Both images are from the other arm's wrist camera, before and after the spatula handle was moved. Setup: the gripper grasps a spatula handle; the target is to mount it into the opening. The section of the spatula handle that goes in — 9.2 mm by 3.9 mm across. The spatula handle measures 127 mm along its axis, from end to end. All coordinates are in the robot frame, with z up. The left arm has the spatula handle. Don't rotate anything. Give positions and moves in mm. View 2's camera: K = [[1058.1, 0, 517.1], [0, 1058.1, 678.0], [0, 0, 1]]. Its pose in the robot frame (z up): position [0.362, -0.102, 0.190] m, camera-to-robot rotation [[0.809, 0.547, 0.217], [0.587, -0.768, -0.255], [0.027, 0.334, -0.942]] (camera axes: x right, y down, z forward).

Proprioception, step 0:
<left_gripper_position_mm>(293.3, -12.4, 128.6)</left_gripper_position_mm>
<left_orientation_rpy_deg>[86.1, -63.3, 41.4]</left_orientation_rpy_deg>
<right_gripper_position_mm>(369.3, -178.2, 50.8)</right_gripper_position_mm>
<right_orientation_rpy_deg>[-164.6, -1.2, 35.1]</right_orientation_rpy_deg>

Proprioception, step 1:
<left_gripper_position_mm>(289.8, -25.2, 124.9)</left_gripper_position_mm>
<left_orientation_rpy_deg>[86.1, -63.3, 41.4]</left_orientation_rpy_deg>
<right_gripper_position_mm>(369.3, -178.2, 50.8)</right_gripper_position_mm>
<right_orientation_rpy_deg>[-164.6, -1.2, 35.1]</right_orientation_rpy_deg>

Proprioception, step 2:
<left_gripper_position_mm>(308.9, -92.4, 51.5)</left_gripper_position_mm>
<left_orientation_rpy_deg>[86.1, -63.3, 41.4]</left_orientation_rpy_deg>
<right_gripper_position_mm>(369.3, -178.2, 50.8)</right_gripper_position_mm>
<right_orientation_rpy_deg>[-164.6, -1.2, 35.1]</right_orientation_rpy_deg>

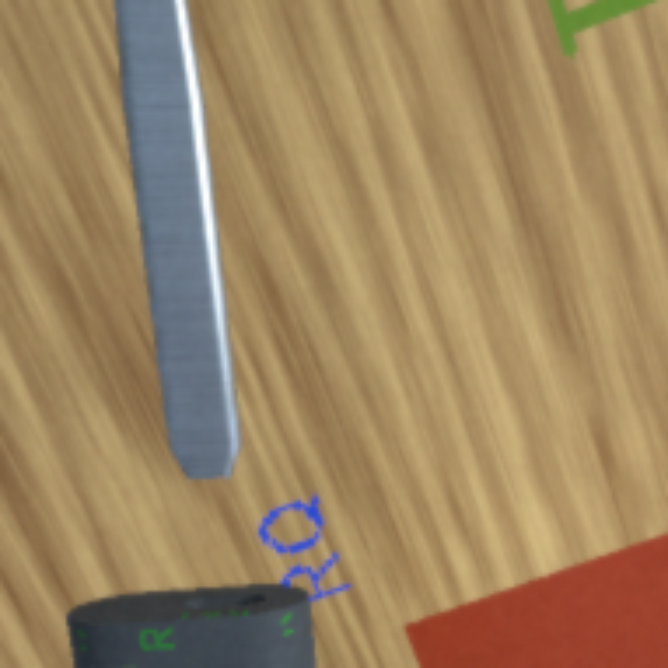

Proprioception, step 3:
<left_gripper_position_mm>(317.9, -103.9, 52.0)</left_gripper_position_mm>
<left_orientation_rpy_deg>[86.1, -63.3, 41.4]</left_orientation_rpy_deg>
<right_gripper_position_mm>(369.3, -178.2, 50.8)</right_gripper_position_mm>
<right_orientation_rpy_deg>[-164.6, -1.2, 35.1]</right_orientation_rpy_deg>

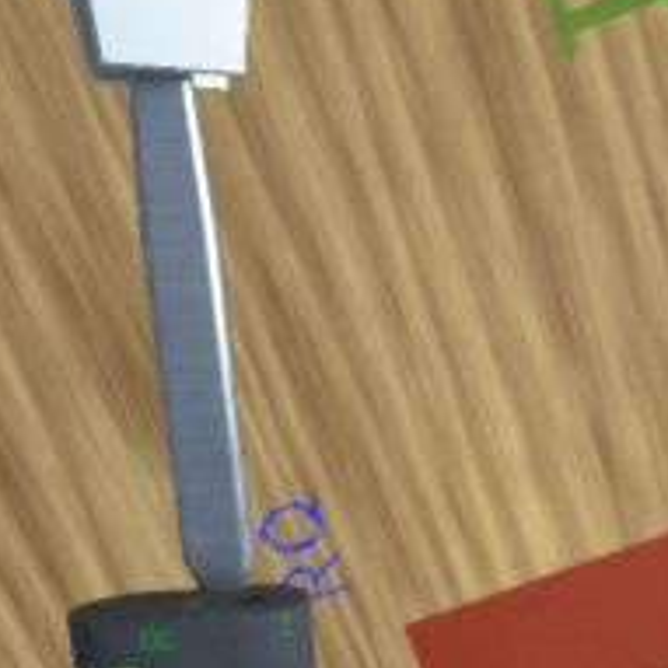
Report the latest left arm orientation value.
[86.1, -63.3, 41.4]
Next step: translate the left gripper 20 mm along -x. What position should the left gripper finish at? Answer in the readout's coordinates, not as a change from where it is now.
(297.9, -103.9, 52.0)
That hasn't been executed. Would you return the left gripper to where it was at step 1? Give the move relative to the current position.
(-28.1, 78.7, 72.9)
